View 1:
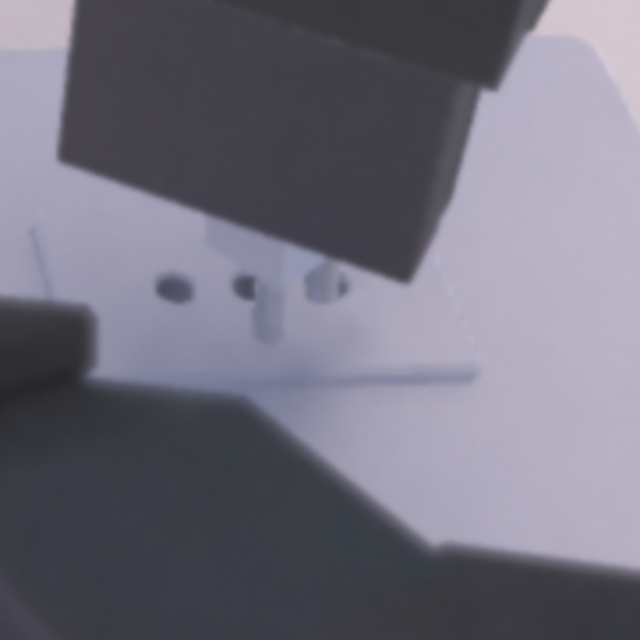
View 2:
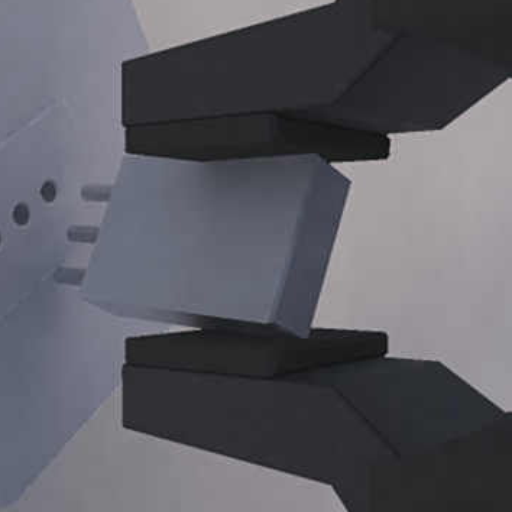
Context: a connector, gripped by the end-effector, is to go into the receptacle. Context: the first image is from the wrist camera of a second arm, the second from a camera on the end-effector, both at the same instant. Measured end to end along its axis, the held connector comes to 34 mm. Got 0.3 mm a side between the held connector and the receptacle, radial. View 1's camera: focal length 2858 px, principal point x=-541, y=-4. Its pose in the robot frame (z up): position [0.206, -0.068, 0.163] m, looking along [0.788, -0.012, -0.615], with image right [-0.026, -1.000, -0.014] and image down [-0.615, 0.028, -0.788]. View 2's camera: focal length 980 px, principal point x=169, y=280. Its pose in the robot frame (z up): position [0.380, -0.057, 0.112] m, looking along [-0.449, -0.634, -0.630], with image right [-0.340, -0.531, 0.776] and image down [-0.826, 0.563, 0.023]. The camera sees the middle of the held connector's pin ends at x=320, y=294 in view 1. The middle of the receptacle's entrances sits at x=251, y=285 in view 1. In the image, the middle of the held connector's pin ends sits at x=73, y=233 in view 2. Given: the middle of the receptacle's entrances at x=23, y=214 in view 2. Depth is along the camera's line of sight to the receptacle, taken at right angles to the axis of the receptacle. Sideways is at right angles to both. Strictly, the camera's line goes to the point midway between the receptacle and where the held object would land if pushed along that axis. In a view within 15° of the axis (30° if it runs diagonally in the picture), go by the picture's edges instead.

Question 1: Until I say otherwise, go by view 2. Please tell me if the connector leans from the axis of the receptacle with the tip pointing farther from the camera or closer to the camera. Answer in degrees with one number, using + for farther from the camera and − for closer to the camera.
5
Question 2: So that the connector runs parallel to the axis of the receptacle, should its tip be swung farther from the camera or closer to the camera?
closer
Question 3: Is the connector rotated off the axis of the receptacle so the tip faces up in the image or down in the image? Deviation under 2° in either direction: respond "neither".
up
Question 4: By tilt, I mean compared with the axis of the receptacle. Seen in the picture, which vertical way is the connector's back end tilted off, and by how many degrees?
Down, 3°
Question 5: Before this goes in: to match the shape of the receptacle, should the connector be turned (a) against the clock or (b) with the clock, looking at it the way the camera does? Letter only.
b
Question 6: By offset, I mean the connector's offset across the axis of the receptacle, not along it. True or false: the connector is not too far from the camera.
False
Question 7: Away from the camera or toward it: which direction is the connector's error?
Away from the camera.
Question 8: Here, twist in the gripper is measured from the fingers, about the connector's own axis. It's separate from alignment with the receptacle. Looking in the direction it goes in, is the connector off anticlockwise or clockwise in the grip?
clockwise
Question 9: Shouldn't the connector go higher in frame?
Yes
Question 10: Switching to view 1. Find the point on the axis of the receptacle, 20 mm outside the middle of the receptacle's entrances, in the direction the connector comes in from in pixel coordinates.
x=301, y=51
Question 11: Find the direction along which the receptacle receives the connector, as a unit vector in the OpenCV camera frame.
[0.01, 0.79, 0.62]
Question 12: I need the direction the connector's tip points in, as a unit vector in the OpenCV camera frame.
[0.12, 0.78, 0.61]
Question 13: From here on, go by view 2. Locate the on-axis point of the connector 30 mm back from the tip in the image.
x=282, y=247
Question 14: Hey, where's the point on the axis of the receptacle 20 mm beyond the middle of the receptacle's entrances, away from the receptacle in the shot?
x=160, y=211
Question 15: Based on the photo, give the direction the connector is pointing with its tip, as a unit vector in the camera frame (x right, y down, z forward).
[-0.71, -0.08, 0.70]
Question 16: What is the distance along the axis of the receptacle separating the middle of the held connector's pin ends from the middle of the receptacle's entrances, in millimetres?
3.2 mm
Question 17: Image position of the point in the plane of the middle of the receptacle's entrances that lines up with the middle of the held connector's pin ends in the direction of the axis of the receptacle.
x=54, y=233
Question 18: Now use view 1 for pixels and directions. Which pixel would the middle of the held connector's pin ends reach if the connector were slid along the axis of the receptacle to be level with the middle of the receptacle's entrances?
x=312, y=329
